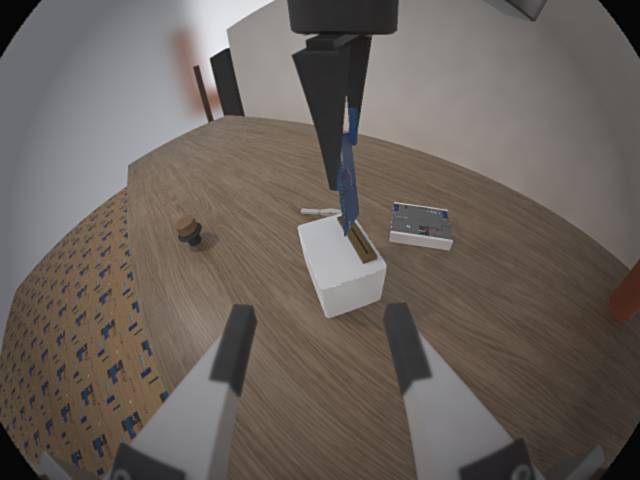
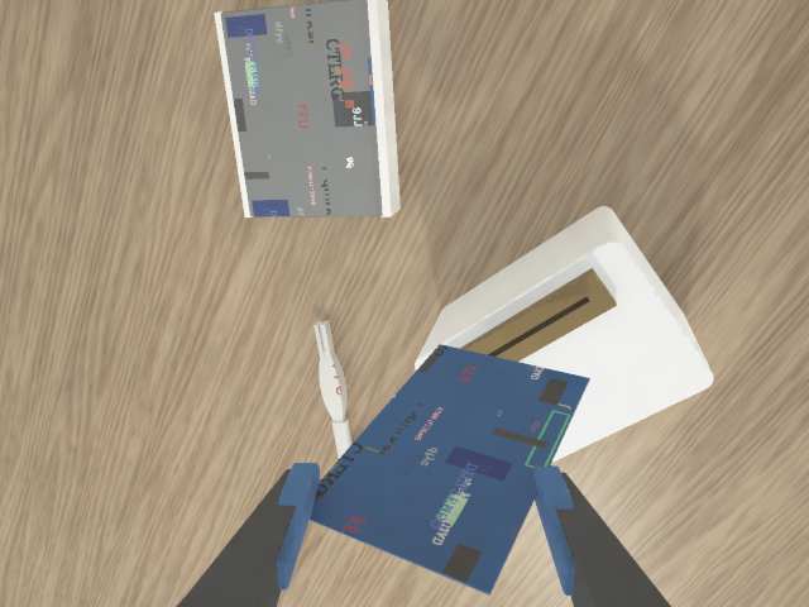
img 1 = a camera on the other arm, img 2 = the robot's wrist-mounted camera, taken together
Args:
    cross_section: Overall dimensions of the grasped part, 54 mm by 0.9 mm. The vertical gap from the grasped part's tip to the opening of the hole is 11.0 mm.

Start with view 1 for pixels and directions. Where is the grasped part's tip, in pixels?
[352, 224]

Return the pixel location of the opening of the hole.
[355, 234]

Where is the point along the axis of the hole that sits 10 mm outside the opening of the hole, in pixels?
[355, 227]

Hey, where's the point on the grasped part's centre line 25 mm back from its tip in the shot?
[350, 199]

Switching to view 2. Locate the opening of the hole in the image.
[520, 338]

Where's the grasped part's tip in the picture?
[510, 360]

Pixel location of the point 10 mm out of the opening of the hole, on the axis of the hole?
[518, 350]

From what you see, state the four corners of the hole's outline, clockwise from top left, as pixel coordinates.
[457, 372], [586, 296], [589, 301], [460, 376]

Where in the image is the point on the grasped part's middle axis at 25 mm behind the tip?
[482, 402]

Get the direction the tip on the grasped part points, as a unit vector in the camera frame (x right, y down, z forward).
[0.48, -0.45, 0.75]

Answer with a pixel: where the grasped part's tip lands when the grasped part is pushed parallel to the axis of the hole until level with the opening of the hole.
[513, 347]

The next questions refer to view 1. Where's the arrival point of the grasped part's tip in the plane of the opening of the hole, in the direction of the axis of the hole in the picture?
[352, 232]

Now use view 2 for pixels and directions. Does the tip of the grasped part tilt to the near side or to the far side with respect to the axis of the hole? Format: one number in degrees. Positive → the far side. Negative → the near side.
-11

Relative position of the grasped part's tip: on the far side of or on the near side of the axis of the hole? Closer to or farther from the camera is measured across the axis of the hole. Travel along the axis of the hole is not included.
Far side

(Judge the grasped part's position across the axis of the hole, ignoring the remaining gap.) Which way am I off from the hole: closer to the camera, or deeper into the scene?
Deeper into the scene.

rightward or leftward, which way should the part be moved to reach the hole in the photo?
rightward

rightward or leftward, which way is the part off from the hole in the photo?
leftward

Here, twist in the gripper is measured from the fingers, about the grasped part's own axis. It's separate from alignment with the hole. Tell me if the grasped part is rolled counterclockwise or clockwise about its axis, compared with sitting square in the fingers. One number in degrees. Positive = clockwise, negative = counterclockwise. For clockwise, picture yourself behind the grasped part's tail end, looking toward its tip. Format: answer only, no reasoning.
-4

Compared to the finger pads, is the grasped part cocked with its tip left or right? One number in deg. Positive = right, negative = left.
27

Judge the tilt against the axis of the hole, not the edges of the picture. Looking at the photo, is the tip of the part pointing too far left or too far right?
It's pointing too far right.

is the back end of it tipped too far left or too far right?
left

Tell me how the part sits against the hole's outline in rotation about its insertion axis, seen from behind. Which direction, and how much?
Clockwise, 37 degrees
